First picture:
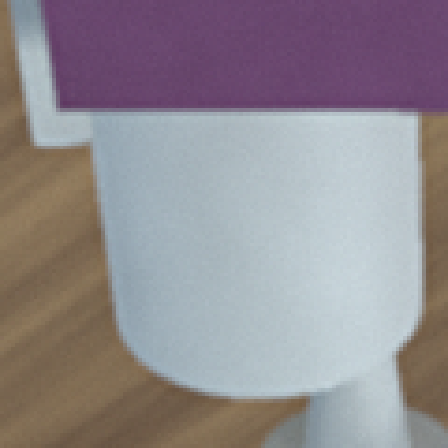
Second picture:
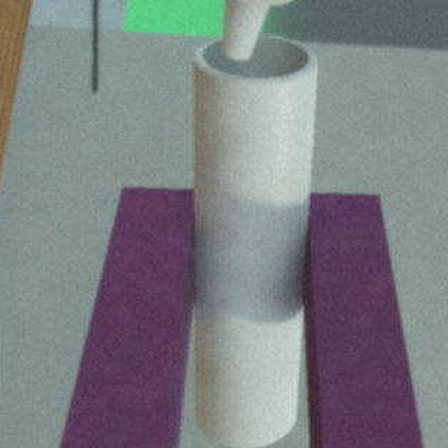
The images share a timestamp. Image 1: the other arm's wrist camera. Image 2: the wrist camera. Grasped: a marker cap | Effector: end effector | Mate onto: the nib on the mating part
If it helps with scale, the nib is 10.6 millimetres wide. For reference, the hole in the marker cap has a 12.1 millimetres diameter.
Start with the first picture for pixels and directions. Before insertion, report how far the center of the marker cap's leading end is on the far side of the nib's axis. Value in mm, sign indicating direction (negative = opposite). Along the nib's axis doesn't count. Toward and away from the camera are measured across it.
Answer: -2.1
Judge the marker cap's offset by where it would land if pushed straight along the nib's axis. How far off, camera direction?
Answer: 2.1 mm too close to the camera.
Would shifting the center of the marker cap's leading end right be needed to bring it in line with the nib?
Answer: yes
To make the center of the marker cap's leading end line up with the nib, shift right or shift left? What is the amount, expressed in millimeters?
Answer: 3.8 mm right
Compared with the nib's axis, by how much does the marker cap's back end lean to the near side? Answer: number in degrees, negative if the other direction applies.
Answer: +9.9
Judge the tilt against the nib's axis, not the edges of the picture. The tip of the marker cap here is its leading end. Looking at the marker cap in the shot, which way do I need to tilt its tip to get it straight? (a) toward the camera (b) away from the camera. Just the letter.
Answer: a
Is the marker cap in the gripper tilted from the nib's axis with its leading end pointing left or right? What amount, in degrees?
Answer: 0.7° right
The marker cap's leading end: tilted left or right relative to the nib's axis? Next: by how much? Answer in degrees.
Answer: 0.7° right
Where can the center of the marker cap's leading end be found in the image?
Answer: (270, 306)
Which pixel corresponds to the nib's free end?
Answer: (351, 307)
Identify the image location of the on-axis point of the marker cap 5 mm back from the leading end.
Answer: (263, 216)
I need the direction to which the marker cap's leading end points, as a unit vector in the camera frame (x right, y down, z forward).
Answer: [-0.01, 0.76, 0.65]
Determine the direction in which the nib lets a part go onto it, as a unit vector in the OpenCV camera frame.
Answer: [0.00, 0.86, 0.51]
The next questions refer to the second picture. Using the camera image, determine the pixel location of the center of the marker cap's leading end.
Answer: (255, 56)
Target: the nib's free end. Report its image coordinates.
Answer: (235, 53)
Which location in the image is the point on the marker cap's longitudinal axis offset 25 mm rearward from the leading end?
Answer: (250, 240)
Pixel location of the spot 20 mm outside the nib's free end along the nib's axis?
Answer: (204, 205)
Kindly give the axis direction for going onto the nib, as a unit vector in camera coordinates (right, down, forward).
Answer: [0.23, -0.84, -0.49]
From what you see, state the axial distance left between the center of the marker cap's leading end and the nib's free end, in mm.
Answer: 1.3
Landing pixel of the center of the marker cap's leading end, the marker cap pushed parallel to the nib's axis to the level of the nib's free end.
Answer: (258, 45)
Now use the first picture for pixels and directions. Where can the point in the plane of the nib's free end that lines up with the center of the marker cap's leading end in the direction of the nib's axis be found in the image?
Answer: (272, 331)
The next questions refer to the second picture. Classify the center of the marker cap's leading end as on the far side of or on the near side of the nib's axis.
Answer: far side
